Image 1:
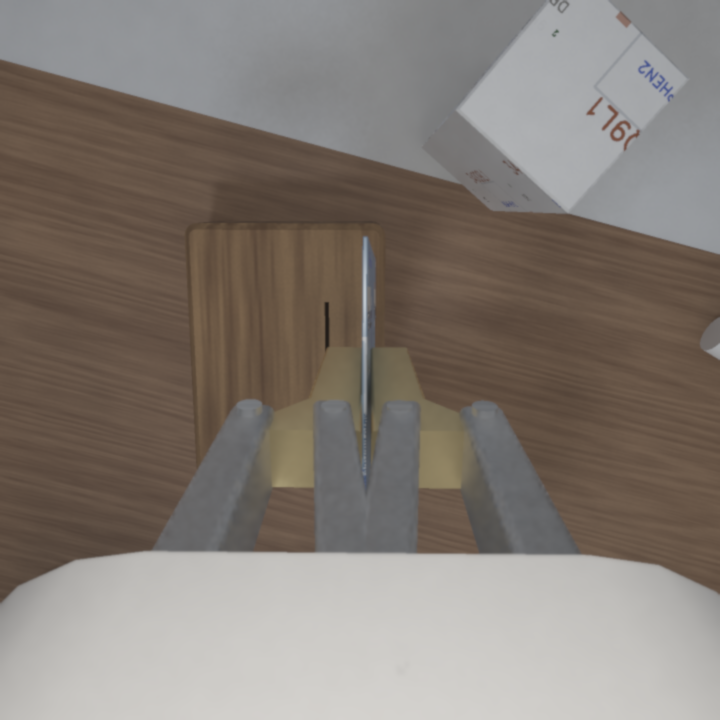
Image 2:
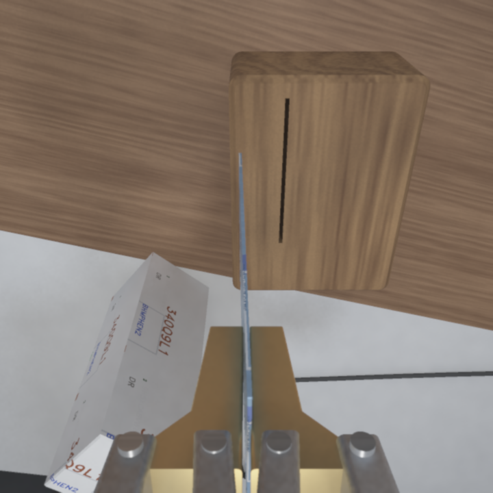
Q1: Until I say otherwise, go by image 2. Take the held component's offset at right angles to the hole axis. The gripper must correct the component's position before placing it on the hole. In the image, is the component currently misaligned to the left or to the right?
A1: To the left

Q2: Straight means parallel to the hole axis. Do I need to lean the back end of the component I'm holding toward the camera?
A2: Yes.

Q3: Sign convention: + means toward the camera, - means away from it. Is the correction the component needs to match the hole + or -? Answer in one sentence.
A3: The correction is +.

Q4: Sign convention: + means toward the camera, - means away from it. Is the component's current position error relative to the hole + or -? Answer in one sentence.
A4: The error is -.

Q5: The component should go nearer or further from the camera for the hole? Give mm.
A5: Nearer, 13.0 mm.
